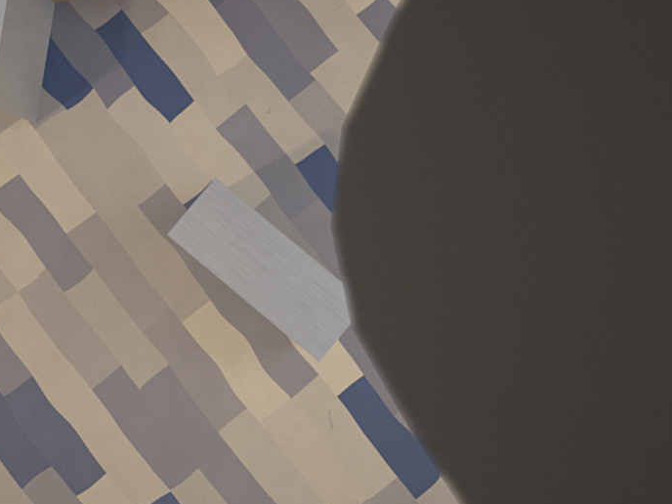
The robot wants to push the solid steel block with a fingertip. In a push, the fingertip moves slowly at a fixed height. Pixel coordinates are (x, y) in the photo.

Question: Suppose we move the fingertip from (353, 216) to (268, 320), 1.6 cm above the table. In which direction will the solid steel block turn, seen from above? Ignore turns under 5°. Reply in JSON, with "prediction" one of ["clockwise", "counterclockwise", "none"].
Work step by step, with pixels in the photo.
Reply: In the photo, it goes mostly down.
The center of mass is at (268, 266).
The push's line passes right of the center of mass.
Pushing down, right of the center of mass, turns it clockwise.
Answer: {"prediction": "clockwise"}
